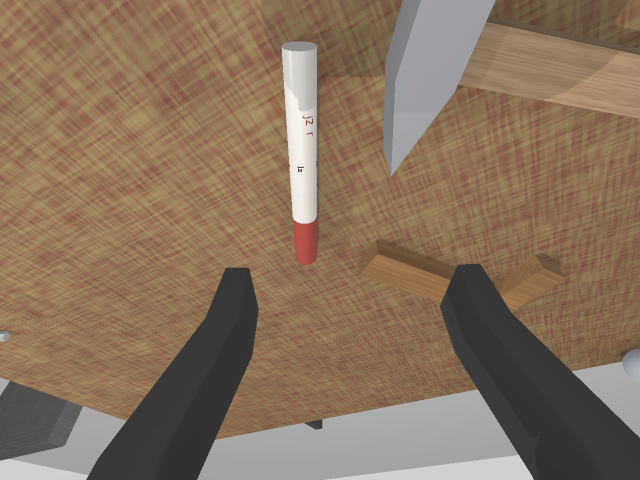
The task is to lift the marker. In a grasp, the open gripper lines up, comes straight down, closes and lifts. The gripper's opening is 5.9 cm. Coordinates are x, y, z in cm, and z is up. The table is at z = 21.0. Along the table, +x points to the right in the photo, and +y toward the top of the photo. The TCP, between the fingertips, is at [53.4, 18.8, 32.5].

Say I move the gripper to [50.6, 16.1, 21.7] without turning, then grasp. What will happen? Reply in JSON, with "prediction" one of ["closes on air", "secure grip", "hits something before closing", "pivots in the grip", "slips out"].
{"prediction": "secure grip"}

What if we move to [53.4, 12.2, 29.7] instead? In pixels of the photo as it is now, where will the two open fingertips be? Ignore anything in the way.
[279, 326] and [396, 324]

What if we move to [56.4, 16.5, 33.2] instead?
[350, 348] and [524, 345]

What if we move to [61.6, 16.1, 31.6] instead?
[482, 312] and [635, 310]

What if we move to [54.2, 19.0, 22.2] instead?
[294, 128] and [407, 127]
